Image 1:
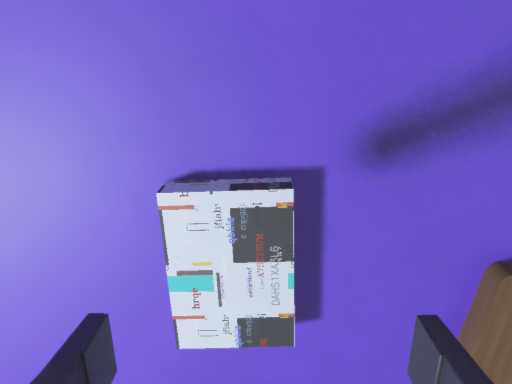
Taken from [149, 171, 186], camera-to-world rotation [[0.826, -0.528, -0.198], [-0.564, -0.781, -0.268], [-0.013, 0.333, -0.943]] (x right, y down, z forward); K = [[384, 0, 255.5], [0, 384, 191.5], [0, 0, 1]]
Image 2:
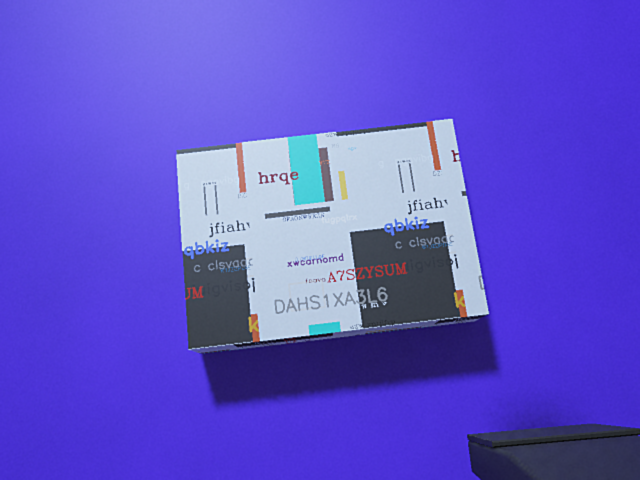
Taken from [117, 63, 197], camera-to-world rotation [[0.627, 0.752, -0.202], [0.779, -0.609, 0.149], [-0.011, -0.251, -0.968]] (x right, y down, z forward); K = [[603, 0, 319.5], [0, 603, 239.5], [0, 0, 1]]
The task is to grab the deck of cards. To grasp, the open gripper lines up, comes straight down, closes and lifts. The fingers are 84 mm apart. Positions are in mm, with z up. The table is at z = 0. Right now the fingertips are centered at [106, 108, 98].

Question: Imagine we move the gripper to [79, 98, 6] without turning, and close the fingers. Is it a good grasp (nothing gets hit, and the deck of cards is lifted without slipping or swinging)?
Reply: Yes
